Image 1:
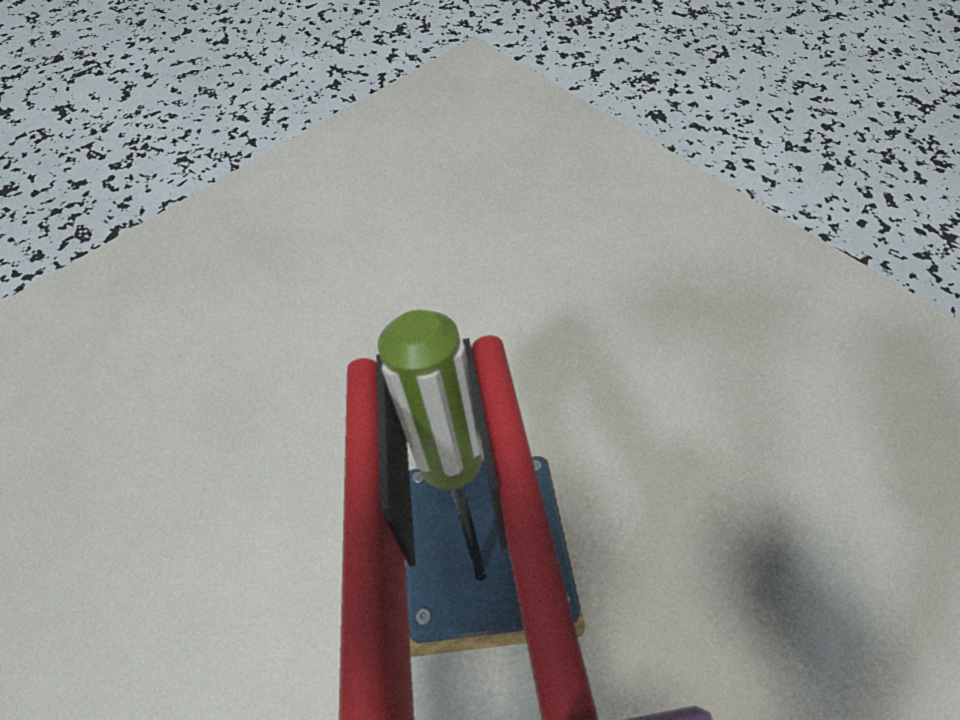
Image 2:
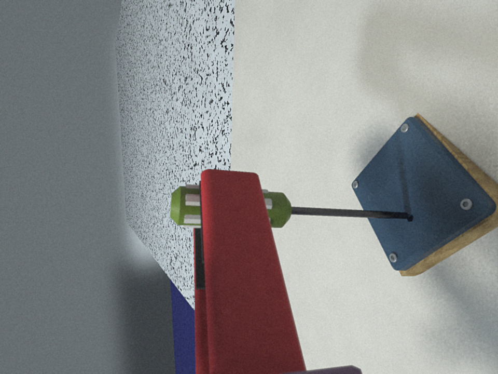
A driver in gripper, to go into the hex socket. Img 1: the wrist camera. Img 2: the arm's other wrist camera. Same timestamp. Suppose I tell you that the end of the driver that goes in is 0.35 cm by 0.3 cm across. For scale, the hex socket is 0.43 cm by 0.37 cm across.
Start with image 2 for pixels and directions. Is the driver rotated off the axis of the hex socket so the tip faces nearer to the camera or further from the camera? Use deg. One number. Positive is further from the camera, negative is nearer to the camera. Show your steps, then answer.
Tip at [406, 215]
50 mm back along its center line: [313, 211]
If it were straight, that would be at [317, 206]
The difference has a component of 4.0 px further from the camera
At about 1.3 px/mm, that's 4.0 / 1.3 = 3.1 mm
Its rear end leans asin(3.1 / 50) = 4° that way, so its tip points nearer to the camera
So: -4
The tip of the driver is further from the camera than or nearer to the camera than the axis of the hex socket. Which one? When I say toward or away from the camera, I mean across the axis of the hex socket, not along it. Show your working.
Image 2: tip at [406, 215], hex socket at [409, 217]
Image 1: tip at [479, 569], hex socket at [480, 575]
Let g be the gap along the axis, d the offset away from image 2's camera, and s the offset downward in image 2
s ≈ -0.8 mm
In image 2 it looks 1.6 mm out along the axis: 0.65 g + 0.76 d = 1.6
In image 1 it looks -0.3 mm across the axis (right is positive): -0.78 d - 0.62 s = -0.3
Solving: g = 1.3 mm, d = 1.0 mm
So: Further
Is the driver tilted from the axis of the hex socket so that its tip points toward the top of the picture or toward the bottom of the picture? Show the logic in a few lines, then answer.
Tip at [406, 215]
50 mm back along its center line: [313, 211]
If it were straight, that would be at [317, 206]
The difference has a component of 5.6 px toward the bottom of the picture
At about 2.33 px/mm, that's 5.6 / 2.33 = 2.4 mm
Its rear end leans asin(2.4 / 50) = 3° that way, so its tip points toward the top of the picture
So: Up
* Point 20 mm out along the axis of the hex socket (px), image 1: [478, 548]
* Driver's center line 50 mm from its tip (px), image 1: [459, 493]
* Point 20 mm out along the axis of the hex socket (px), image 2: [377, 214]
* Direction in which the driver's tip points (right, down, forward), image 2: [0.96, 0.06, 0.27]
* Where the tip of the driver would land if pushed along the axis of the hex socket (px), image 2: [408, 216]
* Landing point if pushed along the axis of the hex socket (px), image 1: [479, 571]
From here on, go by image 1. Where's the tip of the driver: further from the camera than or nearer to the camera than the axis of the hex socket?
Further
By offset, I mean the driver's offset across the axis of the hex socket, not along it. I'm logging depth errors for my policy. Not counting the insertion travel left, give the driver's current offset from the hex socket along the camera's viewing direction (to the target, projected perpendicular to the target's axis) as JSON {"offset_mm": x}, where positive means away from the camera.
{"offset_mm": 1.2}
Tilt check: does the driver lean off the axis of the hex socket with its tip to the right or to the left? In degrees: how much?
Right, 4°
